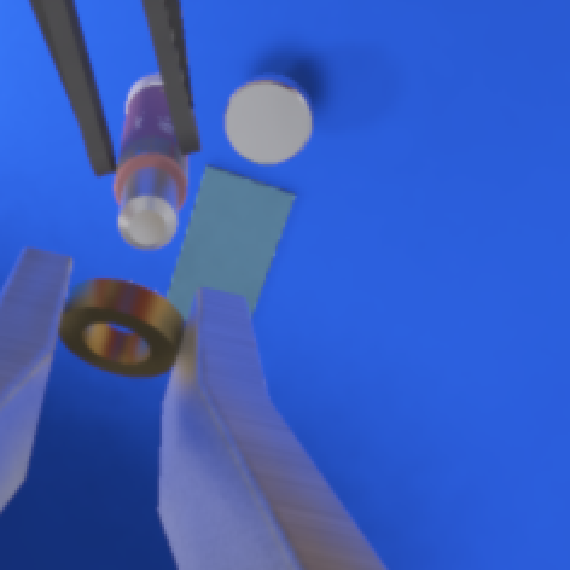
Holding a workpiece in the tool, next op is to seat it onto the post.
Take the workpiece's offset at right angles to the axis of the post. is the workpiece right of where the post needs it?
no
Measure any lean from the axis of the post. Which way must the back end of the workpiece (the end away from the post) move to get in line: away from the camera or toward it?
Toward it
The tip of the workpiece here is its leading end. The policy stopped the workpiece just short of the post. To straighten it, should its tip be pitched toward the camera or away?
Its tip should be pitched away from the camera.
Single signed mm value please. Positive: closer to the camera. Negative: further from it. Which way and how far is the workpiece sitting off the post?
-9.5
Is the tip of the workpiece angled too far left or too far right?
Too far right
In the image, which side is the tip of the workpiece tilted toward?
Right
